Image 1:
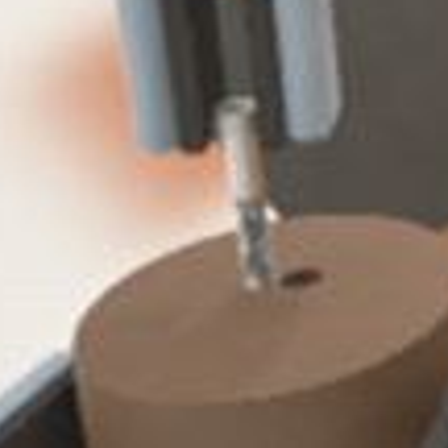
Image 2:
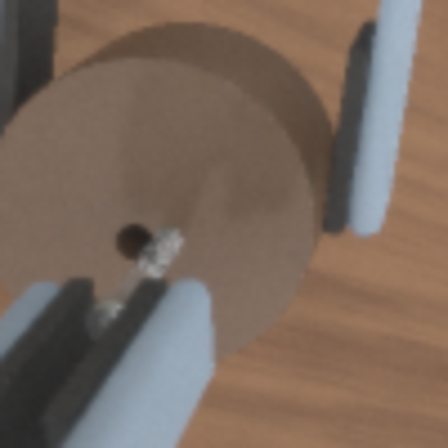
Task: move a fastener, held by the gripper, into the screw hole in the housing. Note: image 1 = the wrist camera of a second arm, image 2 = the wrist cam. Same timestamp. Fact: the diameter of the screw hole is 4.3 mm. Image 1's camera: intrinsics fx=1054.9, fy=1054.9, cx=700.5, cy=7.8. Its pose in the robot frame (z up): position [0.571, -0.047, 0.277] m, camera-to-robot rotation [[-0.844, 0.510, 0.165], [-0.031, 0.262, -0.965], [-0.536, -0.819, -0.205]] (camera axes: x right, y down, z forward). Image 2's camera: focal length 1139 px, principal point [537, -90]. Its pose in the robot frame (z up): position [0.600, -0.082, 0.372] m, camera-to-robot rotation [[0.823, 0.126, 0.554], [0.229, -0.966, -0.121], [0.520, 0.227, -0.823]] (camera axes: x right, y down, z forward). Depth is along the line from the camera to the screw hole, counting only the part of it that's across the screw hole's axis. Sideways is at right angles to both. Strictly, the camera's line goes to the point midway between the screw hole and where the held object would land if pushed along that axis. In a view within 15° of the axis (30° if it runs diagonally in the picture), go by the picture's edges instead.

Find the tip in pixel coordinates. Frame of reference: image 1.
[262, 281]

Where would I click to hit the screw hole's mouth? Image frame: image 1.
[301, 278]

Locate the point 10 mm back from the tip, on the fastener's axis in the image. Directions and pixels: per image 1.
[248, 191]

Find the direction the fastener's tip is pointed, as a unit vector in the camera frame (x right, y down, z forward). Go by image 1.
[0.03, 0.97, 0.25]

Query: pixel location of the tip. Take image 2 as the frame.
[168, 240]

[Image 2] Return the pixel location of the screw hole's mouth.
[134, 242]

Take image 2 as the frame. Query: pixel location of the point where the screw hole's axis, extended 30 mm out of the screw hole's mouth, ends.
[9, 396]

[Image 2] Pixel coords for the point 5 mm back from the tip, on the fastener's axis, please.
[154, 260]

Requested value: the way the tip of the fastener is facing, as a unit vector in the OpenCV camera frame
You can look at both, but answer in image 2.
[-0.03, -0.14, 0.99]

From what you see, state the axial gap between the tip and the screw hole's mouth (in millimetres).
0.2

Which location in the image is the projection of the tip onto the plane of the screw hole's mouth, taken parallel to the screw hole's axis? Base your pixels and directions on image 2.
[168, 239]

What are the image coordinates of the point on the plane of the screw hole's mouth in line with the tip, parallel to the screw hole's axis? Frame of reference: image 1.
[262, 283]

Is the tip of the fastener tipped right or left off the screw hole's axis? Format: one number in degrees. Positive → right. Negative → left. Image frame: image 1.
1.4
